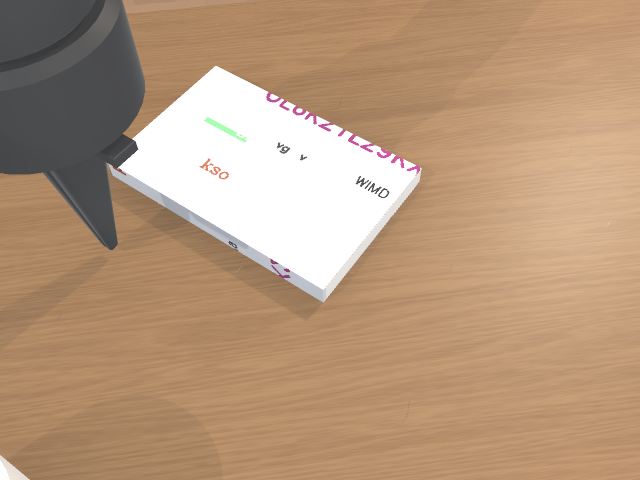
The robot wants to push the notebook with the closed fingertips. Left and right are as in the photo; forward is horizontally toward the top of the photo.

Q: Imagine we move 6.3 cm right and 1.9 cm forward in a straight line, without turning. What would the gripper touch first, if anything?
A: The notebook
